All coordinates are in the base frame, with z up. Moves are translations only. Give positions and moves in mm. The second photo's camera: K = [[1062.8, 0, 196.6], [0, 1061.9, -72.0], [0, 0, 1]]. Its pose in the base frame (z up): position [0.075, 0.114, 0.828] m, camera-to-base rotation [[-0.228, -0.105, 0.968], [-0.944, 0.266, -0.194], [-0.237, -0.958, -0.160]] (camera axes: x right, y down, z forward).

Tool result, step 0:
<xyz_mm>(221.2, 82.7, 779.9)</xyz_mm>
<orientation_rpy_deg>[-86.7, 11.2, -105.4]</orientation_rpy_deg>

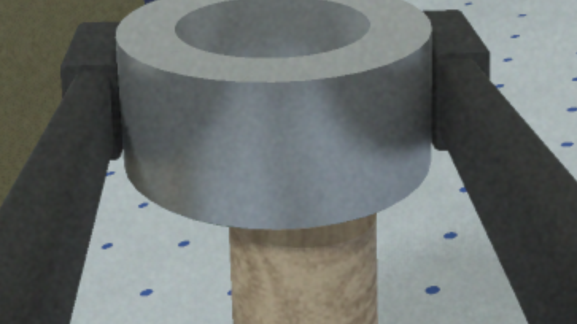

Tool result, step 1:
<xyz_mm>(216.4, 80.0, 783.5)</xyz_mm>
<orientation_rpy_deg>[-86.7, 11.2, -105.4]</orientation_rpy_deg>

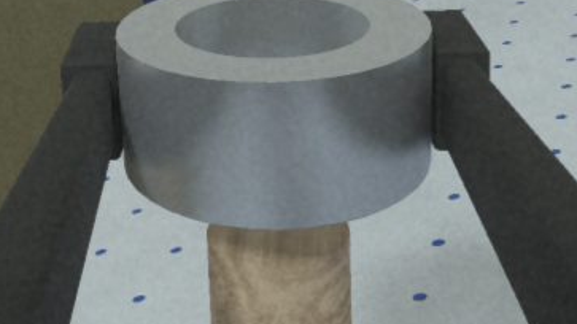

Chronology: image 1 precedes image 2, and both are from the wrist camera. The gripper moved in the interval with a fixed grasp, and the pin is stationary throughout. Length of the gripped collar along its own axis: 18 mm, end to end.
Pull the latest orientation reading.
[-86.7, 11.2, -105.4]

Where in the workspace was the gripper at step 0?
(221.2, 82.7, 779.9)
